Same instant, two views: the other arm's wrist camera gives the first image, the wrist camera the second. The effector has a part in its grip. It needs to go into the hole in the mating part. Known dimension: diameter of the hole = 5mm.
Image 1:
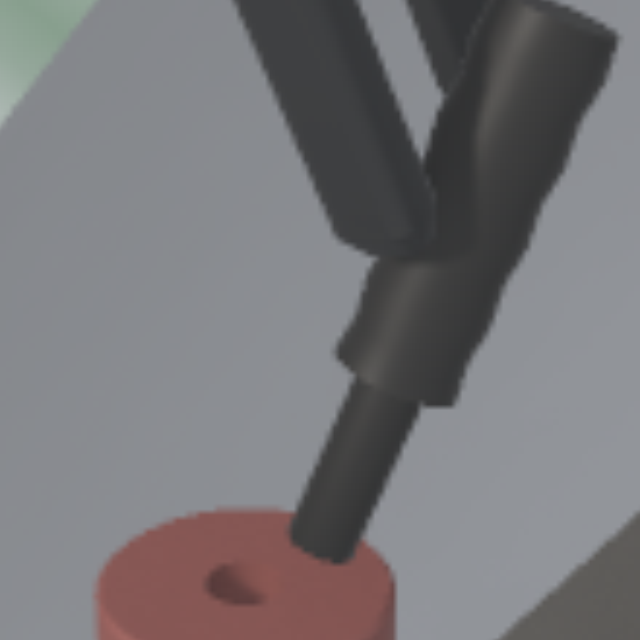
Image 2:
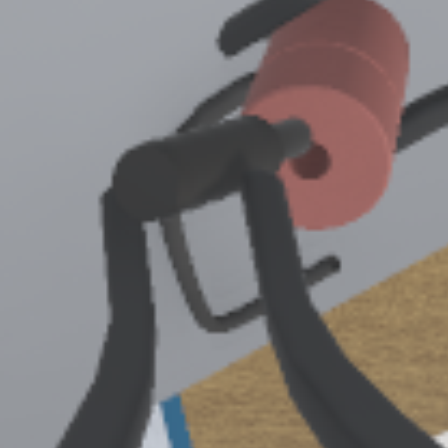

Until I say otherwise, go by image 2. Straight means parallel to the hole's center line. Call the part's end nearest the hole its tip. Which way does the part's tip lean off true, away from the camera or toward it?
Away

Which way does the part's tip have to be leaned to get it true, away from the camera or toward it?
Toward

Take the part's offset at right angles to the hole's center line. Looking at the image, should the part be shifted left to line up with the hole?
No

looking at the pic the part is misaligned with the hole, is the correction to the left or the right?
to the right

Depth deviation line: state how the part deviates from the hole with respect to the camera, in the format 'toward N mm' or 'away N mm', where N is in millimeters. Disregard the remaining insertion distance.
toward 4.2 mm

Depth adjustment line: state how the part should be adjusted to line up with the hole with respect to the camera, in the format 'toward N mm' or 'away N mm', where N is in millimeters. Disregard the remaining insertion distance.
away 4.2 mm

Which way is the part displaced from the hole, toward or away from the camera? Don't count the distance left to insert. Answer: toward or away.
toward

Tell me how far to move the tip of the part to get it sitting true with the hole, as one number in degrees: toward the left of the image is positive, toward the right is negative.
20.6°

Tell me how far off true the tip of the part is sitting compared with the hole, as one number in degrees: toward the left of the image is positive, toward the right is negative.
-20.6°
